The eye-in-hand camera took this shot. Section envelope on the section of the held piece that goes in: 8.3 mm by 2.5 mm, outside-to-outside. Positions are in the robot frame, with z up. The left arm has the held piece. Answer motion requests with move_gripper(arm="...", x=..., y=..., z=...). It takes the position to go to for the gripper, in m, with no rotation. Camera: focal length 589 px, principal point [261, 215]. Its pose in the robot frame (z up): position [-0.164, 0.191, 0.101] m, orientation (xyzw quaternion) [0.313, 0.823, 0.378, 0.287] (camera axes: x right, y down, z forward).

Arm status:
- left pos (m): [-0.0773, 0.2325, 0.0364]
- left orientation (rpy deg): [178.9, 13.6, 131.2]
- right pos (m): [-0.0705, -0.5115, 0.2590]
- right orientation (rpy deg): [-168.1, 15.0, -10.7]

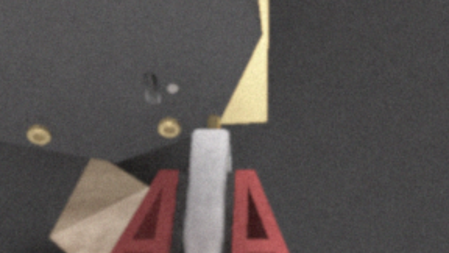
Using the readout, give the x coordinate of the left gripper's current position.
-0.0773 m
